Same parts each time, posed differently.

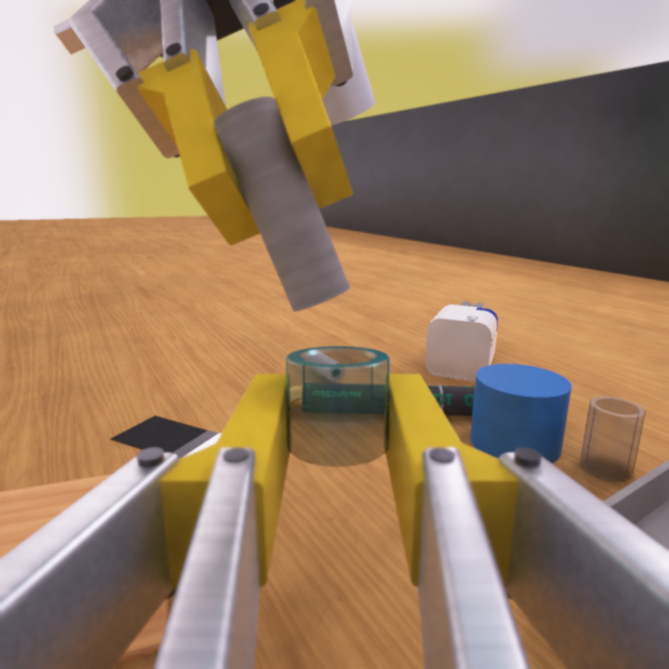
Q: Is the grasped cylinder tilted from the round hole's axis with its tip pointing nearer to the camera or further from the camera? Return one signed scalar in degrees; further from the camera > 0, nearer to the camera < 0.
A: 1
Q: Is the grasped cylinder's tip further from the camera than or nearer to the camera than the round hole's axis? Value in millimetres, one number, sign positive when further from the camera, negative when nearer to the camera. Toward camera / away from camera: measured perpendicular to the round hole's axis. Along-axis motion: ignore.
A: 3.8
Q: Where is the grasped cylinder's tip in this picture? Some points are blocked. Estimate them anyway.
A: (321, 299)
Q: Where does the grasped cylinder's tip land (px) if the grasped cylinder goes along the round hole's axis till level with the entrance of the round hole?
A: (322, 352)

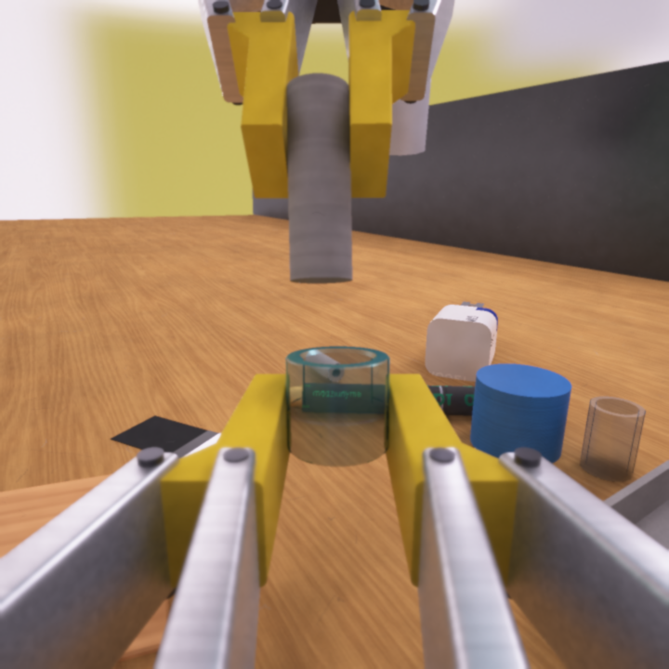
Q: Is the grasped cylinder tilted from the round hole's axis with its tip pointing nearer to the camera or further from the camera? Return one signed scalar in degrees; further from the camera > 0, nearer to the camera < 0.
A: -10
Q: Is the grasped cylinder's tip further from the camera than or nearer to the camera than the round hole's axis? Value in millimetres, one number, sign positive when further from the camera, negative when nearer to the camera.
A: 3.0
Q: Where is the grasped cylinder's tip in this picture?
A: (321, 280)
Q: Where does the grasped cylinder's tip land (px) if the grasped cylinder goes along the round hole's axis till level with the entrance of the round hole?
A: (321, 353)

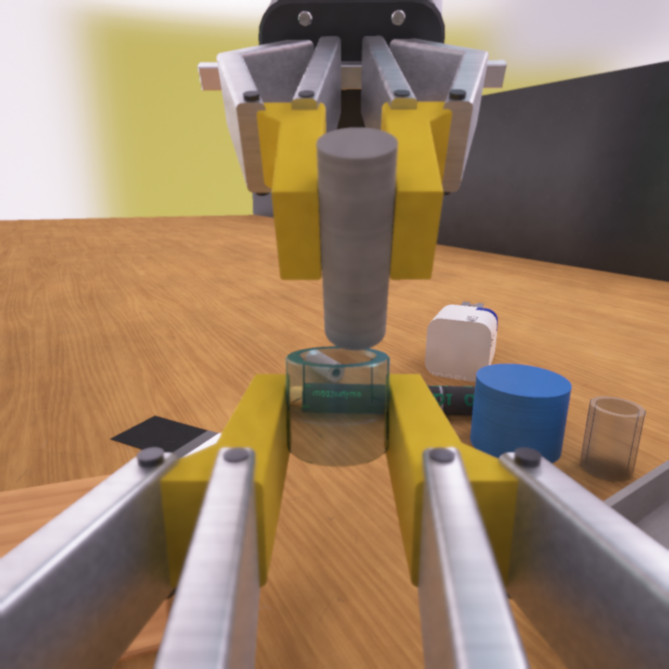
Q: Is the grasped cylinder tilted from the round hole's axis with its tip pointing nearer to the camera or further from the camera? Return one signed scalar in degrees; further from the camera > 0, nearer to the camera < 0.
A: 32
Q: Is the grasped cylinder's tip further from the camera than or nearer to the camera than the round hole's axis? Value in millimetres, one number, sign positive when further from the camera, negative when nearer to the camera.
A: 3.9
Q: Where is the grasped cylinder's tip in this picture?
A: (355, 329)
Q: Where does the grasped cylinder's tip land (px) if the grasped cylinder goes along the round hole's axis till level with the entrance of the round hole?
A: (355, 352)

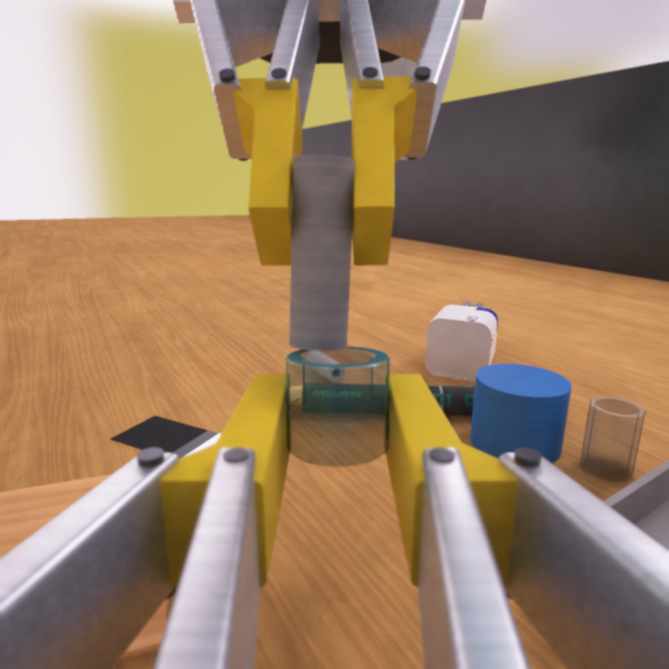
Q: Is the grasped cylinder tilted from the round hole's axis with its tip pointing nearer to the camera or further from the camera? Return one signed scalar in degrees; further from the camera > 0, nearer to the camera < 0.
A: 0
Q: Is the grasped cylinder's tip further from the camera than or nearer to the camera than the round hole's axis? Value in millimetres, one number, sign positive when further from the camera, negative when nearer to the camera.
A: 10.4
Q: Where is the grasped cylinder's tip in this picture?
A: (318, 345)
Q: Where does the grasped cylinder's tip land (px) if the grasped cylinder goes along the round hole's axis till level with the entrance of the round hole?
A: (318, 348)

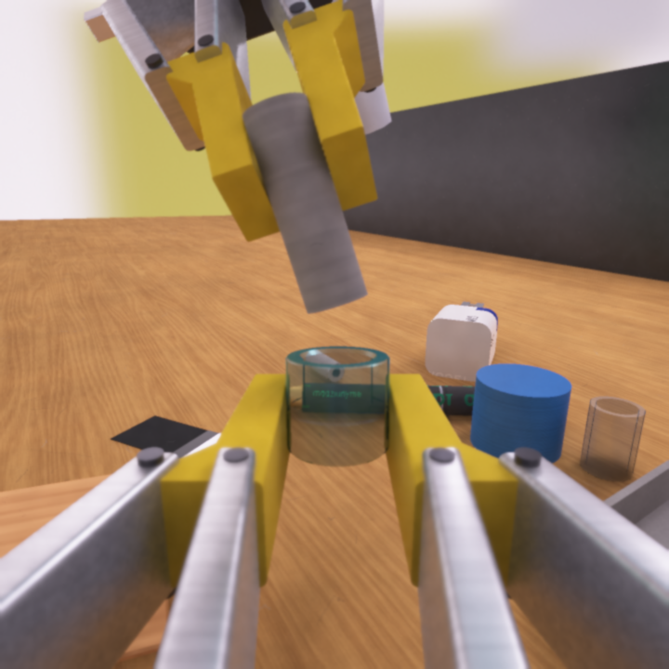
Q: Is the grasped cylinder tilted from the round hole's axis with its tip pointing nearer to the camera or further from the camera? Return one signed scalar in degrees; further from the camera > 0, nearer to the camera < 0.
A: 0
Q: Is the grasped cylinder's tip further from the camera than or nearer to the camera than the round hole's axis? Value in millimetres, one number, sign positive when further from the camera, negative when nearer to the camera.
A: 0.1
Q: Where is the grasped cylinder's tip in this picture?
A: (337, 303)
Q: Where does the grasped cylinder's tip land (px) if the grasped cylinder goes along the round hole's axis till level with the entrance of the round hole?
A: (337, 355)

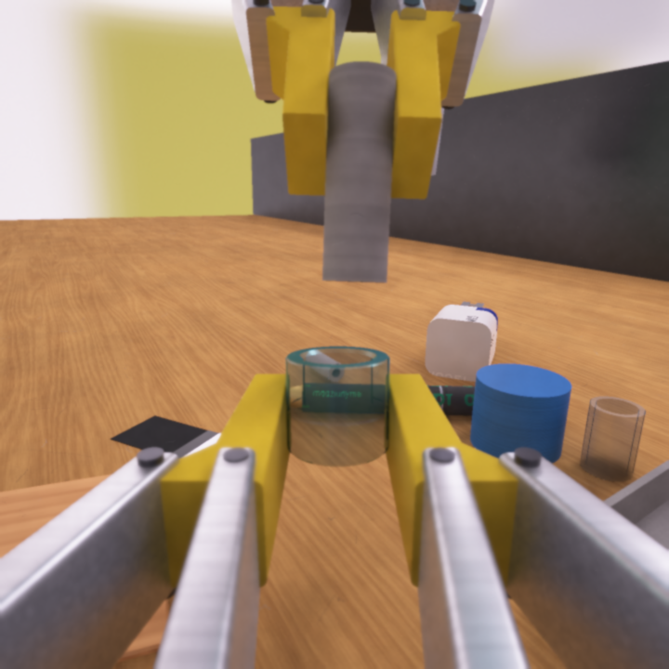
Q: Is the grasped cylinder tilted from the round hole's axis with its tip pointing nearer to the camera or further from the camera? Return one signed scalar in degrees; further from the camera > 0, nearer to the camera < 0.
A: -4
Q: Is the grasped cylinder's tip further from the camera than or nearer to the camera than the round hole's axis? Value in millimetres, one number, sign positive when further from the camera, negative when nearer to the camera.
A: -0.7
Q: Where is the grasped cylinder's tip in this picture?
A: (354, 281)
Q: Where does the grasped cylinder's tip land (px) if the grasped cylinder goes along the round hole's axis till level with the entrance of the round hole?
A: (354, 356)

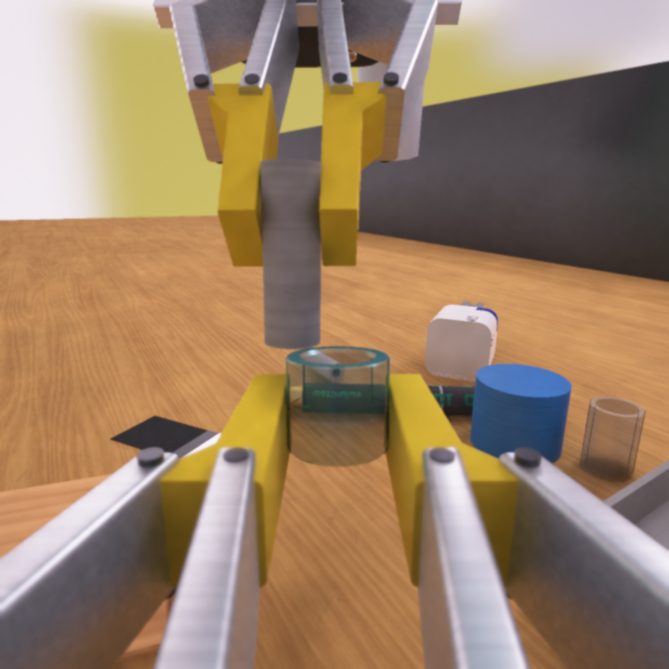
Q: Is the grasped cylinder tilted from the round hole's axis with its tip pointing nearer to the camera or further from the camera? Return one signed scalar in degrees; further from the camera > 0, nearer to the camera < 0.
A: 4
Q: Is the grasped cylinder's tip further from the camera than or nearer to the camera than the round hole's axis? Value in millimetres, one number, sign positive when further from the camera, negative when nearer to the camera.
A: 16.3
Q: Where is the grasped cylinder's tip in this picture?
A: (292, 341)
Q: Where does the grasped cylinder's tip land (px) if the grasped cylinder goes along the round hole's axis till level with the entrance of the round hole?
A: (292, 344)

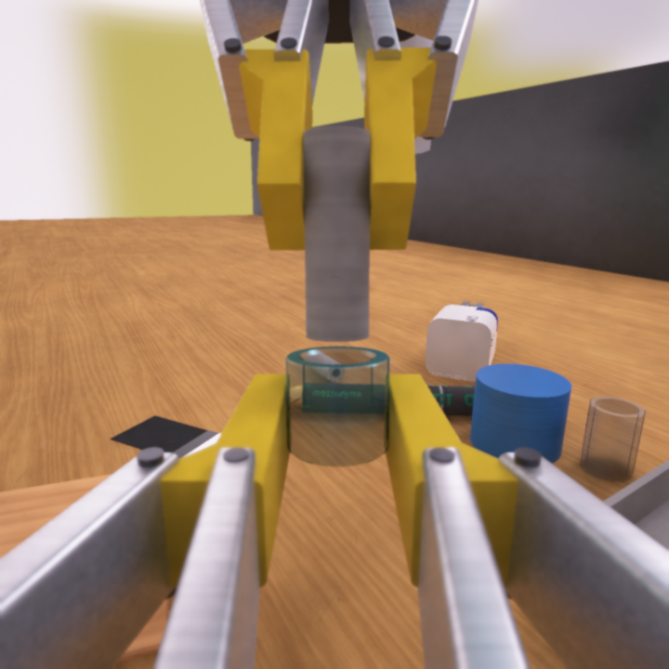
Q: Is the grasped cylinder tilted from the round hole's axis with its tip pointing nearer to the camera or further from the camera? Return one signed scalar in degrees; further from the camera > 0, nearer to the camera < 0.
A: 0
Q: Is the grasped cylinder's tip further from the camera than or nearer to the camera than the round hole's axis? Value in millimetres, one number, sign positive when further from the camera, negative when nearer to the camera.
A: 0.0
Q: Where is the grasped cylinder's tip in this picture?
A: (337, 336)
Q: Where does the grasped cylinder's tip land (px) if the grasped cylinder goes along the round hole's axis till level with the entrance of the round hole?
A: (337, 355)
